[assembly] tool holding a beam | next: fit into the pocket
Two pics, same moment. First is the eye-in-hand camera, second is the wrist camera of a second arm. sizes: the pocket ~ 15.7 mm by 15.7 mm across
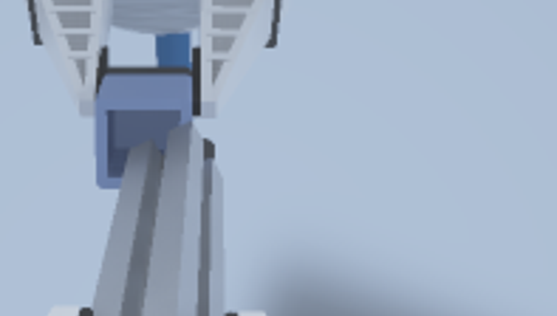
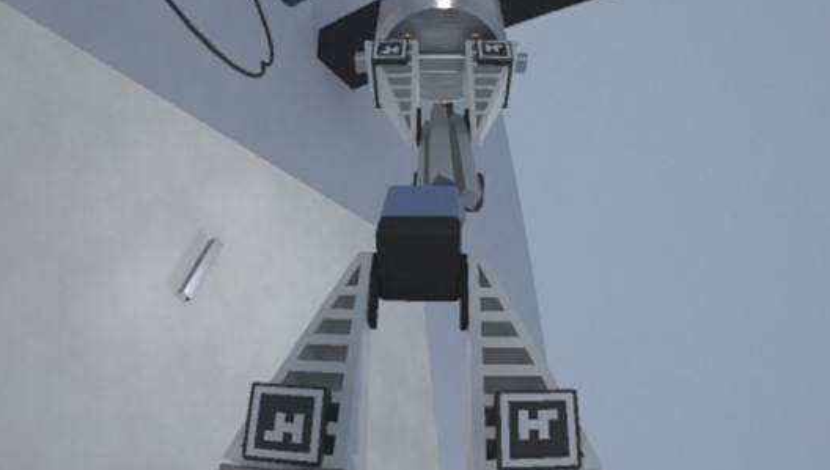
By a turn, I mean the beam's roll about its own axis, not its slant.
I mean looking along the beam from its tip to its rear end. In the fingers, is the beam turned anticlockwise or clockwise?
clockwise

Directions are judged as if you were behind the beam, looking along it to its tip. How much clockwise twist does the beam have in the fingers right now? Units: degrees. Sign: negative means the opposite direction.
-27.9
